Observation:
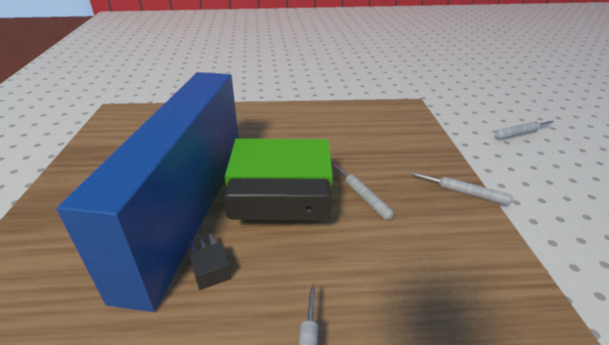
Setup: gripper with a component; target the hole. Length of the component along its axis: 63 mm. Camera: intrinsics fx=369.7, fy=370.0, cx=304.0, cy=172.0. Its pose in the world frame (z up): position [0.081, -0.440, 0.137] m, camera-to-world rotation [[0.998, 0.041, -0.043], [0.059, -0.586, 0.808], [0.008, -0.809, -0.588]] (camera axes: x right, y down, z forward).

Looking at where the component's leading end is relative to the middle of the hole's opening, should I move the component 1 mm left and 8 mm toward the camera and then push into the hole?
No. Swing the component's back end 5° right, pivoting on its leading end. Then make that move, and slide it straight in.
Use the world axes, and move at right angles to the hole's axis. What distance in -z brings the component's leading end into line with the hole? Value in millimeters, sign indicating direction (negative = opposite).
-8
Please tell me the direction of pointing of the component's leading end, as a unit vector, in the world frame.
[0.03, 1.00, 0.00]
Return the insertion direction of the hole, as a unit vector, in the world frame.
[-0.06, 1.00, 0.00]
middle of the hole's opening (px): (308, 208)
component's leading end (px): (313, 283)
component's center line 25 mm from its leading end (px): (308, 335)
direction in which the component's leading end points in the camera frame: [0.09, -0.58, 0.81]
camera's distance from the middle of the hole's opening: 19.9 cm
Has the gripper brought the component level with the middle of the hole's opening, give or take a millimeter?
no
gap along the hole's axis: 42 mm
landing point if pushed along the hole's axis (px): (311, 219)
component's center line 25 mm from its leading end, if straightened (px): (314, 335)
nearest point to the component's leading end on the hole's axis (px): (309, 272)
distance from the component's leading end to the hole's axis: 8 mm
